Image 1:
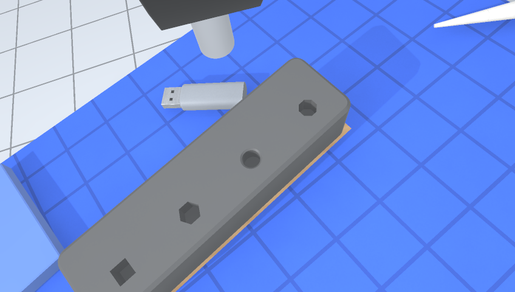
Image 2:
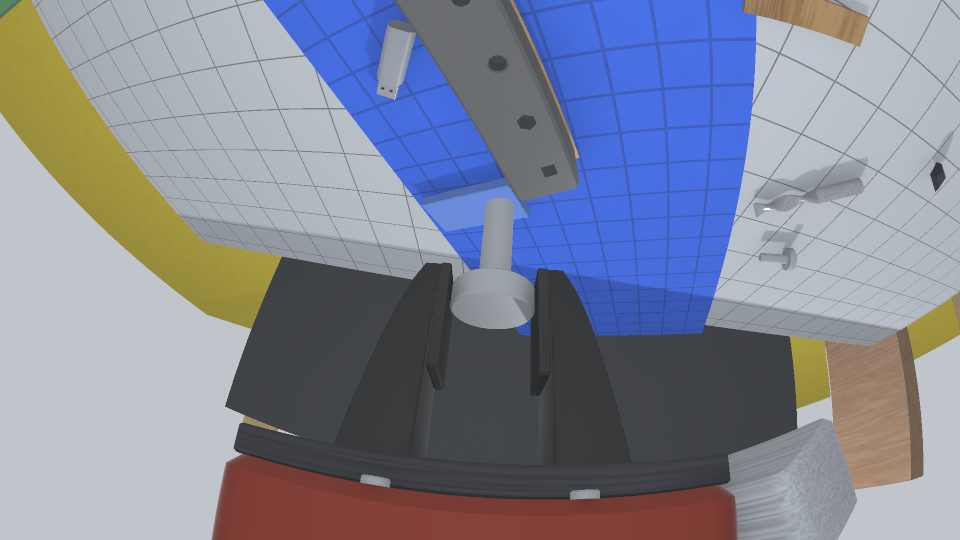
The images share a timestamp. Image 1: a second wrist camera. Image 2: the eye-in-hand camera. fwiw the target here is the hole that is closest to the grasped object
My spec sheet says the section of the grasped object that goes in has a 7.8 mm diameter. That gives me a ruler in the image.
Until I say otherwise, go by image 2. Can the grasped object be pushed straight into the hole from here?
Not yet. Shift the grasped object 4 mm left. Then guide it straight in.
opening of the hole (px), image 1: (251, 158)
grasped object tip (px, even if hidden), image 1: (217, 46)
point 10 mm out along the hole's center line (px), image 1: (248, 150)
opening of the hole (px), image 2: (497, 64)
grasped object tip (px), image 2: (500, 204)
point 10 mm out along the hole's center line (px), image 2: (496, 74)
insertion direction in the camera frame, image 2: [0.07, -0.84, 0.54]
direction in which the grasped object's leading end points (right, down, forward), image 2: [0.09, -0.84, 0.53]
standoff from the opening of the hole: 86 mm
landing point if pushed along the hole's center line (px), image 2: (506, 64)
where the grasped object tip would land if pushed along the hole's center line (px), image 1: (253, 166)

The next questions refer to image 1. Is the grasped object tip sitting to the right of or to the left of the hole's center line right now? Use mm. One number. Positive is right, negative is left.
0
